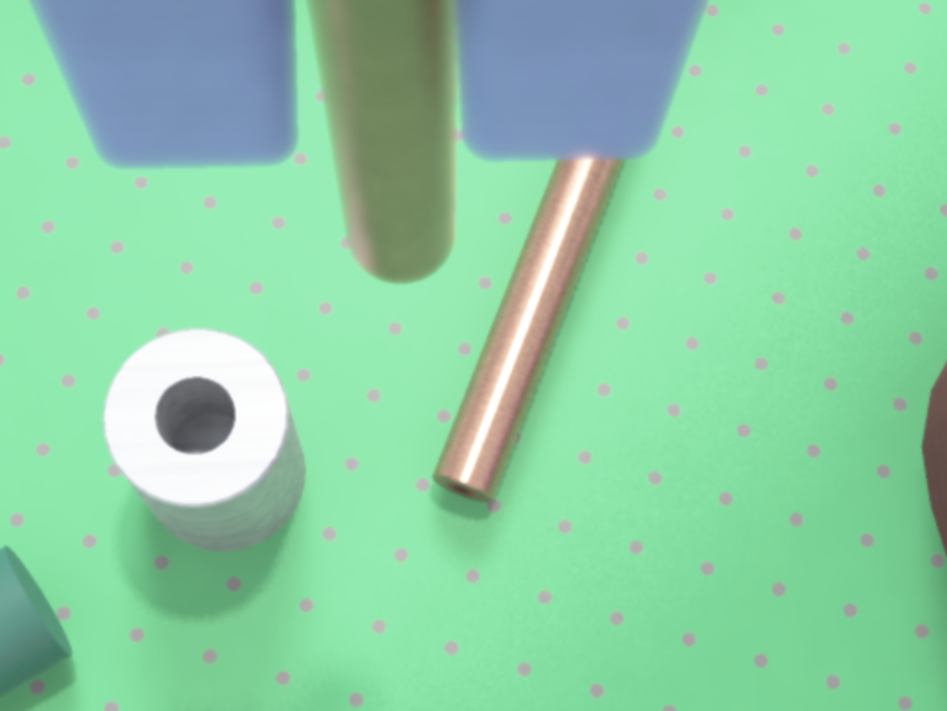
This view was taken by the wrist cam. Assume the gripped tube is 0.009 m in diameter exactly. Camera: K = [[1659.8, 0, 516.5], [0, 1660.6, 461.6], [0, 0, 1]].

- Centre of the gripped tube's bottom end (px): (400, 232)
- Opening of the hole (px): (195, 415)
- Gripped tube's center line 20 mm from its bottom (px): (392, 132)
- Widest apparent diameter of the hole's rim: 83 px
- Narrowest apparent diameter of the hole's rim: 78 px
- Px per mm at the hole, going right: 8.4
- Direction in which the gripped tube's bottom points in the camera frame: [-0.04, 0.23, 0.97]
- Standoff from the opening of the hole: 64.7 mm
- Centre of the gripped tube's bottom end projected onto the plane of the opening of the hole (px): (407, 424)

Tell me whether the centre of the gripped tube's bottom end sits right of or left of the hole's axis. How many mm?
24.2 mm right

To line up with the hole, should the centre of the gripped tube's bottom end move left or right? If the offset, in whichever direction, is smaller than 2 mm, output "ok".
Left

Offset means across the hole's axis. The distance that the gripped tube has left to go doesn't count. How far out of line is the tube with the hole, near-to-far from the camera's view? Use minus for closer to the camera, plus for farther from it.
-8.1 mm

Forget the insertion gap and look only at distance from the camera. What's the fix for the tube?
Move it away from the camera.

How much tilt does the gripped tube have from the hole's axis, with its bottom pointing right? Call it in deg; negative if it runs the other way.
1

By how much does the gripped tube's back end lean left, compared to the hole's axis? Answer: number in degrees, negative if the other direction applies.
1
